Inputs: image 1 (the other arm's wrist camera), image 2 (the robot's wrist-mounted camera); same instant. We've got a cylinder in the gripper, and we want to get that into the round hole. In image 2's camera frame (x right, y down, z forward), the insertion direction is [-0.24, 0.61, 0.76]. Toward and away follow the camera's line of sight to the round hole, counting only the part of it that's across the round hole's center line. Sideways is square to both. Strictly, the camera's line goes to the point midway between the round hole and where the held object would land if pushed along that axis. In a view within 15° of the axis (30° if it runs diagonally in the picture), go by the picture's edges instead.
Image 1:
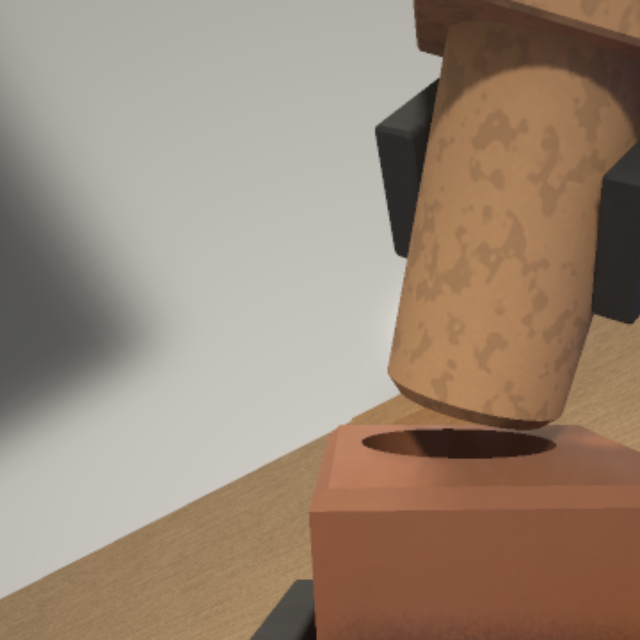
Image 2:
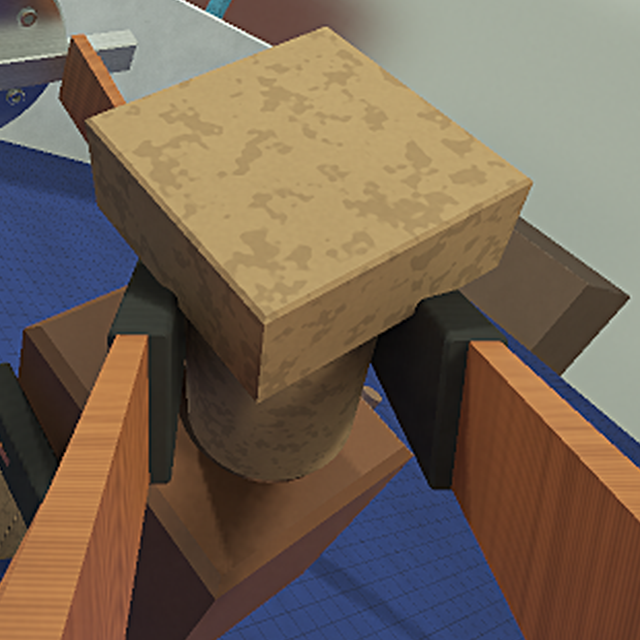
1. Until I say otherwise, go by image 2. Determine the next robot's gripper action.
Swing the cylinder's back end 12 degrees right and 7 degrees away from the camera, pivoting on its tip. Shift the cylinder 2.1 mm left and 3.6 mm away from the camera. Then slide it straight in.
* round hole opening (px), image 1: (458, 441)
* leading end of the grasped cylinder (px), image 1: (472, 403)
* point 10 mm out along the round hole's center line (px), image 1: (460, 371)
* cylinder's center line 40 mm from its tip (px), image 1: (553, 76)
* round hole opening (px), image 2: (258, 405)
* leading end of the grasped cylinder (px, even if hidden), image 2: (269, 411)
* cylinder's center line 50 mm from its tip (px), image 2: (296, 186)
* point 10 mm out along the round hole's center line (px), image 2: (276, 374)
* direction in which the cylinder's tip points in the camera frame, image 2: [0.00, 0.62, 0.78]
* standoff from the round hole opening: 5.1 mm
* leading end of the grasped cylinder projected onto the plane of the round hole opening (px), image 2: (260, 426)
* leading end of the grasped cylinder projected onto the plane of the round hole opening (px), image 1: (470, 438)
